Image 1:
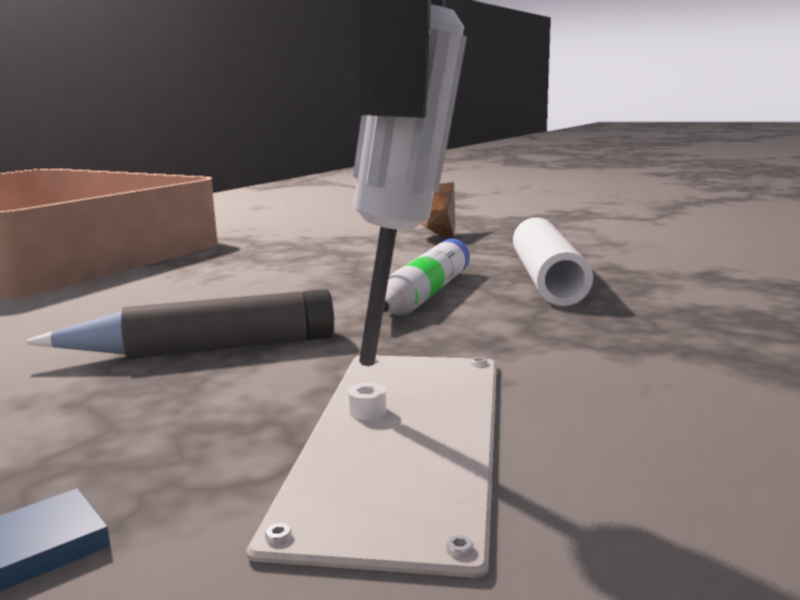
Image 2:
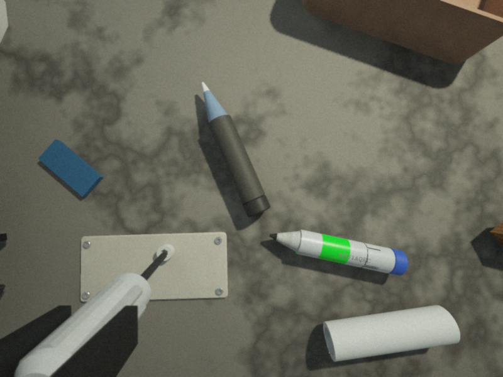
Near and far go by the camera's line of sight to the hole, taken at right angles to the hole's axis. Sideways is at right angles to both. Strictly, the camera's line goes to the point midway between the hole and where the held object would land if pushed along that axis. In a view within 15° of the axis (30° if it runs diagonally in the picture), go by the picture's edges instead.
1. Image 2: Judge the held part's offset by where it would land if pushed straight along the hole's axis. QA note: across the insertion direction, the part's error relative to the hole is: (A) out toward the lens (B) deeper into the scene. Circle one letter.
A
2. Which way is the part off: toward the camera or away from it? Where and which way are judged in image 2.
Toward the camera, 2.4 mm.
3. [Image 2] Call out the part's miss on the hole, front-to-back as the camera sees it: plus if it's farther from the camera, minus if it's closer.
-2.4 mm
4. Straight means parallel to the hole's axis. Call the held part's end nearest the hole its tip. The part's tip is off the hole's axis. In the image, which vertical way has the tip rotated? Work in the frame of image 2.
Up
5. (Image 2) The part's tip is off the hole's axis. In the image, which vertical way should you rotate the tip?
Down
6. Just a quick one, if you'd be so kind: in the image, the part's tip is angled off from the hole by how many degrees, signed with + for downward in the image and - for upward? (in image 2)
-9.5°
